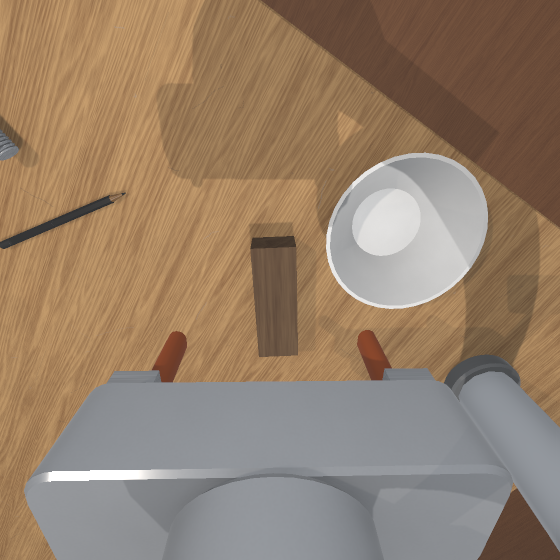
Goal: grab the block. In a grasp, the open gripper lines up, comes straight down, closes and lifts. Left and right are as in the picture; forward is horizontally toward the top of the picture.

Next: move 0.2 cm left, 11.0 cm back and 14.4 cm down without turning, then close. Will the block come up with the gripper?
Yes

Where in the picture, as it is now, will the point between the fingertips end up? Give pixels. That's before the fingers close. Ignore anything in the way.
(271, 346)

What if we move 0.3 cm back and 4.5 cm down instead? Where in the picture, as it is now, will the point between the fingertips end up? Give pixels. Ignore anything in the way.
(272, 307)

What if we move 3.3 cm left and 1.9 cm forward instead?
(214, 313)
